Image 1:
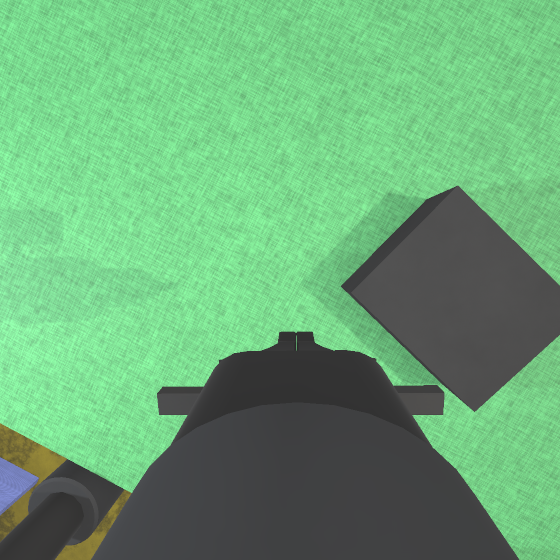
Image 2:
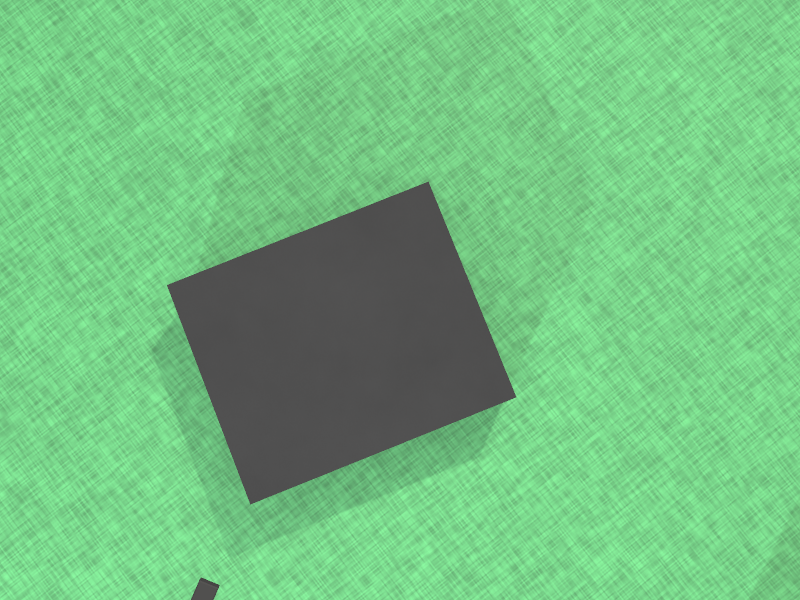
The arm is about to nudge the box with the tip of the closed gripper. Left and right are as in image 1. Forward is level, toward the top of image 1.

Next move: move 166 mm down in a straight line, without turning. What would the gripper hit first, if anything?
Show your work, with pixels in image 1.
Path of the gripper's tip: (296, 337) to (295, 297)
Height above the table: 186 mm to 20 mm
Nothing is in the way.
Answer: Nothing
